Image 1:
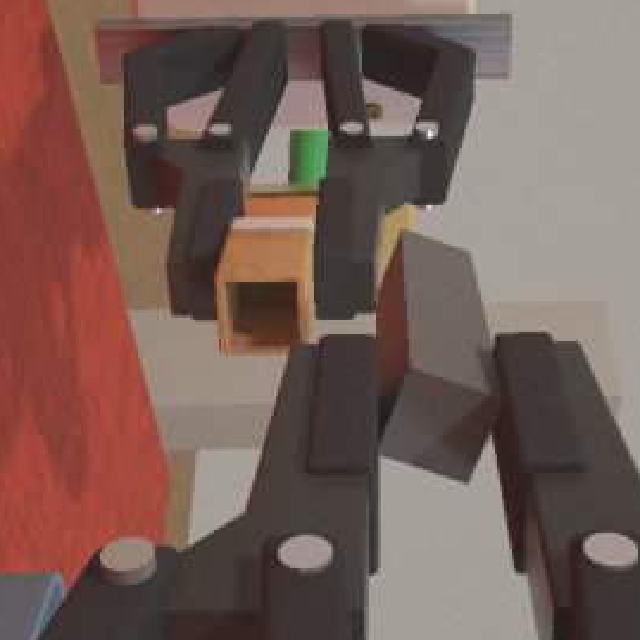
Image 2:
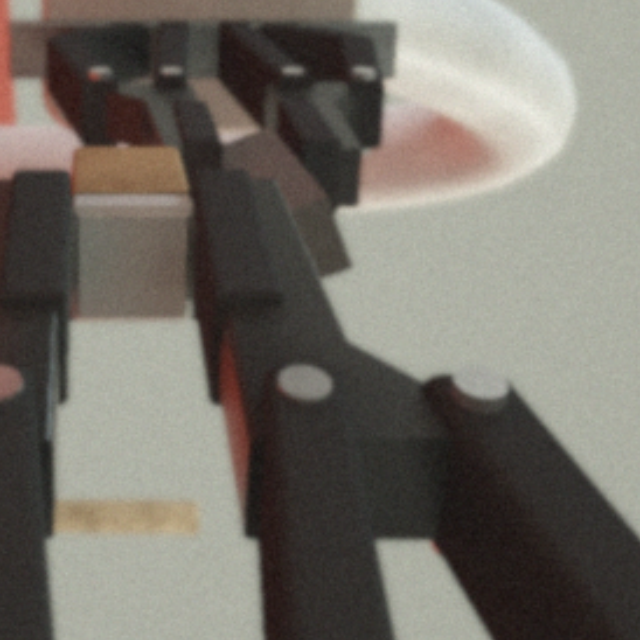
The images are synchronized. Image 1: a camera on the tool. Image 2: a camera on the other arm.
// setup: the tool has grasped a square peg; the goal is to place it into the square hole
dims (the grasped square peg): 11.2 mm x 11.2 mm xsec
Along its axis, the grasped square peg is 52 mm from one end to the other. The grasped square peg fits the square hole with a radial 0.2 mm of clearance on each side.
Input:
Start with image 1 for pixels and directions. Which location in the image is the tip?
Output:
[423, 272]
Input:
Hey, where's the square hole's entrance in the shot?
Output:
[262, 314]
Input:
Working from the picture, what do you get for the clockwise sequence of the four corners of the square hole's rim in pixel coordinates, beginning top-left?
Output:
[223, 282], [296, 281], [299, 346], [228, 347]
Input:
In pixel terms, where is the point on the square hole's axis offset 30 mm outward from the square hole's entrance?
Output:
[241, 413]
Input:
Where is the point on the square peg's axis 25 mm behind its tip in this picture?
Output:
[429, 334]
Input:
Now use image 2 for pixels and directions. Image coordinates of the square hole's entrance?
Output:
[125, 197]
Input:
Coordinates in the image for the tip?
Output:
[303, 246]
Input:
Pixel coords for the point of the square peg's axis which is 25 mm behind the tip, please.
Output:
[275, 201]
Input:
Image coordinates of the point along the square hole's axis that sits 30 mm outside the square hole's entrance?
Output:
[118, 134]
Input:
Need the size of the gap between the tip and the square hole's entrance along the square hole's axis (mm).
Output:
3
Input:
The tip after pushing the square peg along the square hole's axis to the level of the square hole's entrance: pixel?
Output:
[308, 255]
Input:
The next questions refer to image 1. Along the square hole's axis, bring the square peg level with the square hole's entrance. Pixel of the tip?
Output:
[422, 263]
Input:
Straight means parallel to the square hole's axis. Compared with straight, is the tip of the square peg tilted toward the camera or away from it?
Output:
The tip is tilted 5° away from the camera.
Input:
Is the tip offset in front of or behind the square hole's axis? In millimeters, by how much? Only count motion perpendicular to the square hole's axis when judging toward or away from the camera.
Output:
11 mm in front
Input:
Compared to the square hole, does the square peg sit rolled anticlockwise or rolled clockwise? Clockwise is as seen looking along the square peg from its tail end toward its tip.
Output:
Clockwise
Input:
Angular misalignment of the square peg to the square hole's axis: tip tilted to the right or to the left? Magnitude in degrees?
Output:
0°
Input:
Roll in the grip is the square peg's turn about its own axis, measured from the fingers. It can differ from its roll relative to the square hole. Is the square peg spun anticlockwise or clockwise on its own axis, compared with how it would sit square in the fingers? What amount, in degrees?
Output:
21° clockwise
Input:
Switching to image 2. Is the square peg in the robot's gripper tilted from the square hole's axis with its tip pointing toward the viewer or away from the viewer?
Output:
Toward
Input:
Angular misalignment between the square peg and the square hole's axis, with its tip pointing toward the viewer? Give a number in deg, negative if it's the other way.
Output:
5
